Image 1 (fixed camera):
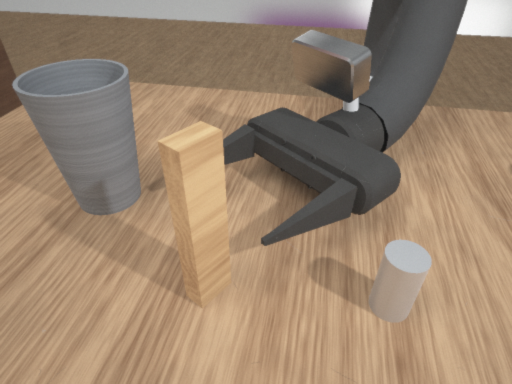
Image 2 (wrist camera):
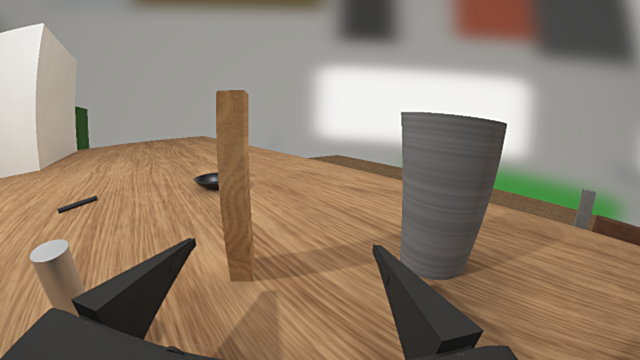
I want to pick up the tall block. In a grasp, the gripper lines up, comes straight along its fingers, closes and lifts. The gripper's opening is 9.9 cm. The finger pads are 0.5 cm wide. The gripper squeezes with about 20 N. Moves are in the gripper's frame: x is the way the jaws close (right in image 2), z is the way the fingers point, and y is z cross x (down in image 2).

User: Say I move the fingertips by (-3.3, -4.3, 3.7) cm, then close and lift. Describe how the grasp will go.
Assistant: It's held firmly, and lifts cleanly.

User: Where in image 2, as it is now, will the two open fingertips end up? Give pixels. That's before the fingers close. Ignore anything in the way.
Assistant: (170, 155) and (312, 156)

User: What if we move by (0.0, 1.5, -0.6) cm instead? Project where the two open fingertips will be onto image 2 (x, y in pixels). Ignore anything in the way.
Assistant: (196, 268) and (371, 275)

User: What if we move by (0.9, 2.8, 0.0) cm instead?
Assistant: (217, 283) and (381, 287)

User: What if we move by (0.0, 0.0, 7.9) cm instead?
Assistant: (234, 198) and (351, 201)

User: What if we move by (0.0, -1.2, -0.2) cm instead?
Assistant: (191, 224) and (375, 230)
